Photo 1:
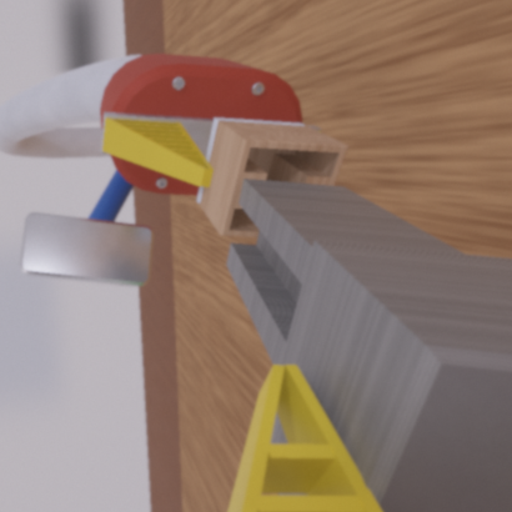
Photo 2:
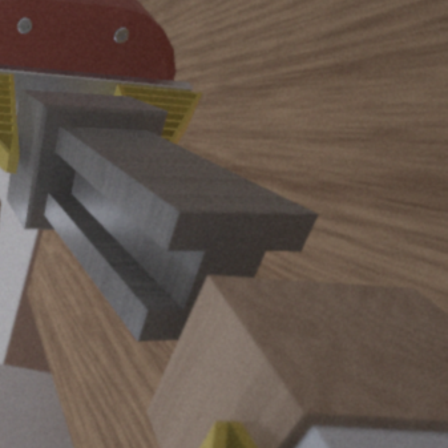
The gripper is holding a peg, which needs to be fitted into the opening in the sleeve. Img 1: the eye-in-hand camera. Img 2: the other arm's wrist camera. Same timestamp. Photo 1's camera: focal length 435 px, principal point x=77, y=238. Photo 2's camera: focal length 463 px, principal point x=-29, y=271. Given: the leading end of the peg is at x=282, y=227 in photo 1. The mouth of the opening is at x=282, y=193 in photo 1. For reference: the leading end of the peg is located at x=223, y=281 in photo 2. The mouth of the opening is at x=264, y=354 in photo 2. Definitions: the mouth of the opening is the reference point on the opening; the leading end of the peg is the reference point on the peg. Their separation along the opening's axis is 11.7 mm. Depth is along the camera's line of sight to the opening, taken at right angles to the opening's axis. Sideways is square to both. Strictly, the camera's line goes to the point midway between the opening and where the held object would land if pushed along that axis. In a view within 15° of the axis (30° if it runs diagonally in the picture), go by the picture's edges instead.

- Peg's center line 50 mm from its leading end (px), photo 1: x=375, y=327
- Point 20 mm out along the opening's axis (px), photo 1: x=317, y=222
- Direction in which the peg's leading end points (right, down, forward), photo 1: [0.12, -0.36, 0.93]
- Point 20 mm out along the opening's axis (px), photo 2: x=212, y=280
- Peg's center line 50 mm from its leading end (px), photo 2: x=107, y=184
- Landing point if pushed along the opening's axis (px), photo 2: x=257, y=326
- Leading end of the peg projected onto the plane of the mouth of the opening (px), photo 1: x=264, y=210
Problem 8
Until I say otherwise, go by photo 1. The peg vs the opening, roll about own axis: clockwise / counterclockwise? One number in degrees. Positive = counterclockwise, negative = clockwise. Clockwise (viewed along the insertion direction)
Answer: +1
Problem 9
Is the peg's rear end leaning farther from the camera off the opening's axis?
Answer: No
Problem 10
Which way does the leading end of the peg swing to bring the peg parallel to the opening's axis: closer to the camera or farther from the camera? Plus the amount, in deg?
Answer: Closer, 11°
